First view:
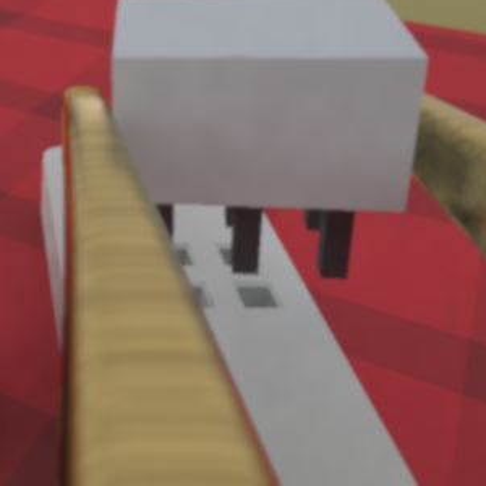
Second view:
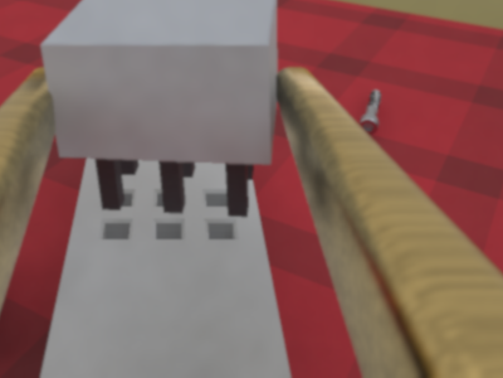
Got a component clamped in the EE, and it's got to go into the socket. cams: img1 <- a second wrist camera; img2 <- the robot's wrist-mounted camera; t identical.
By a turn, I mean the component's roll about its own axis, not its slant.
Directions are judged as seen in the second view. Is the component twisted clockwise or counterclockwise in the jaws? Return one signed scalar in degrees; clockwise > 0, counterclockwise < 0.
+11
